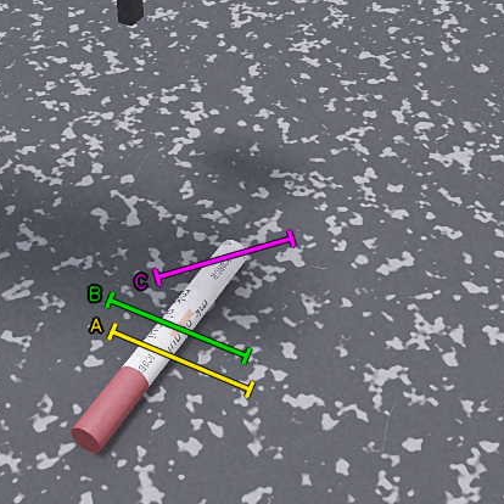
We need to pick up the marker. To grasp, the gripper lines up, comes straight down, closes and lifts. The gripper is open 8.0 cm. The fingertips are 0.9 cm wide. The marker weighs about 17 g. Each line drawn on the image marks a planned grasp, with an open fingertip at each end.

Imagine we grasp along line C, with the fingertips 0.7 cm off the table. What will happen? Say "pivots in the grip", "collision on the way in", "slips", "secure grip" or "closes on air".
slips
